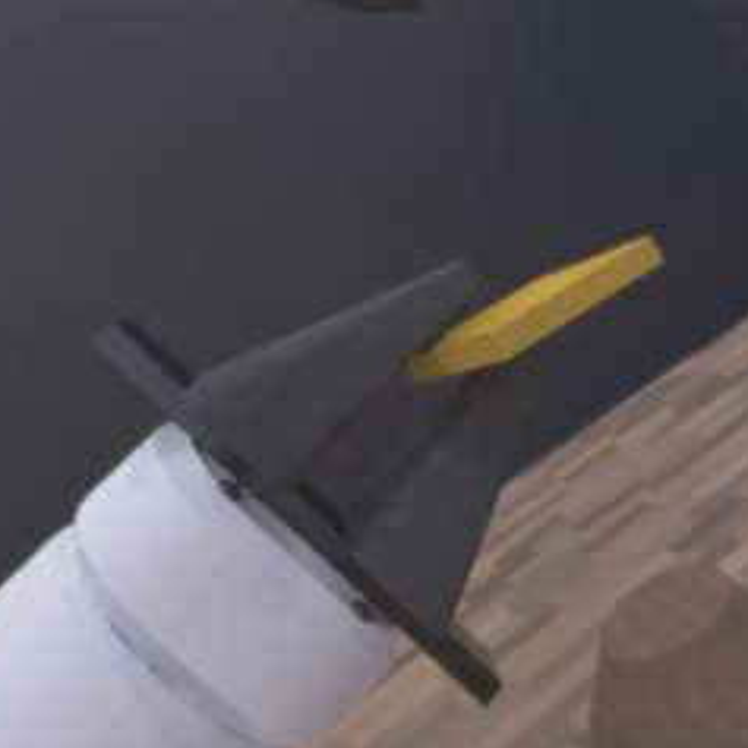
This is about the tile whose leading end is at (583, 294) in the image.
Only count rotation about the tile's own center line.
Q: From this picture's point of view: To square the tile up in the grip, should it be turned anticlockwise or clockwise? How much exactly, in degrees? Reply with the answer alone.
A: anticlockwise, 17°

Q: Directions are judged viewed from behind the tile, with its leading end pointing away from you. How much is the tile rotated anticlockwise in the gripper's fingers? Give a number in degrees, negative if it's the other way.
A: 17

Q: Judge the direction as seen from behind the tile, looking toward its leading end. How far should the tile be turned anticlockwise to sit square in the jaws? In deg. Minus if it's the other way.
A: -17
